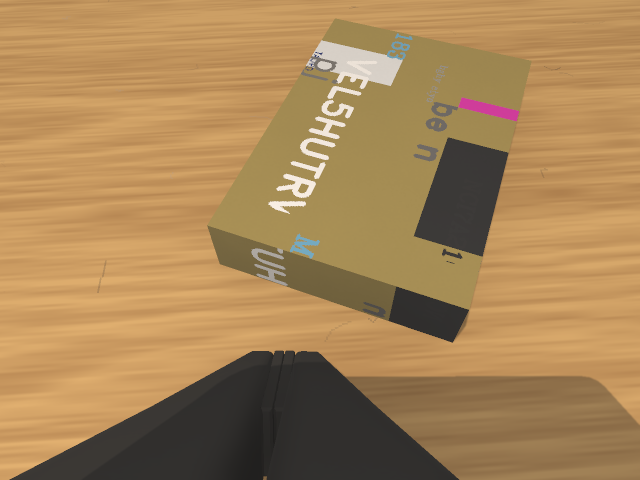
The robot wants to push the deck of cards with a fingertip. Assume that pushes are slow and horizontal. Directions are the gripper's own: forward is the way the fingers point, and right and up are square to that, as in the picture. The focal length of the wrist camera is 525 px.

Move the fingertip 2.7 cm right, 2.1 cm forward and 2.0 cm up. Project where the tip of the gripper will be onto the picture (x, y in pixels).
[393, 271]

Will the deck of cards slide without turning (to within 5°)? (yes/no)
no

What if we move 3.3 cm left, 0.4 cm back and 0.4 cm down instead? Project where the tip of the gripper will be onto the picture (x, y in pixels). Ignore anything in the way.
[139, 400]

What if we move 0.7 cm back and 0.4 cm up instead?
[282, 376]
